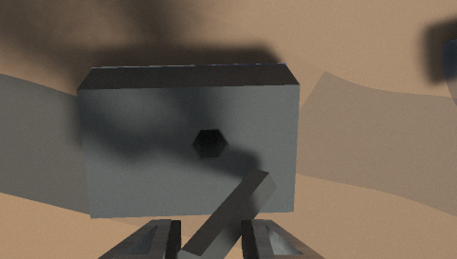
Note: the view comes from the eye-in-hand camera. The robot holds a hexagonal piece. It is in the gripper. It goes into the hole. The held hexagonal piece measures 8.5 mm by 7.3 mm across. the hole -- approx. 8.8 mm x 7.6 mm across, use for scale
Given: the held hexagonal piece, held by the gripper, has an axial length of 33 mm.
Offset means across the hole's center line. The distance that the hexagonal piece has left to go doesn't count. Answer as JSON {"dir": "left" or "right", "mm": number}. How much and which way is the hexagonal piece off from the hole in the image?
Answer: {"dir": "right", "mm": 10.6}
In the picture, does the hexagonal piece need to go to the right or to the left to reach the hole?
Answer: It needs to go to the left.
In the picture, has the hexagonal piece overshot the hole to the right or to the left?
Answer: It has overshot to the right.
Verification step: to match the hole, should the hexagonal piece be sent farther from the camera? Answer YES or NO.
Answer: NO
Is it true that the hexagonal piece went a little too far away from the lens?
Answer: Yes
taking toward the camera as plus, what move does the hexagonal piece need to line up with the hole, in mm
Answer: +10.3 mm
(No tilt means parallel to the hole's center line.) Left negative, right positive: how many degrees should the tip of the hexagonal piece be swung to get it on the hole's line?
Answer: -31°
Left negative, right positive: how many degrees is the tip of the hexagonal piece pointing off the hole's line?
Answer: 31°
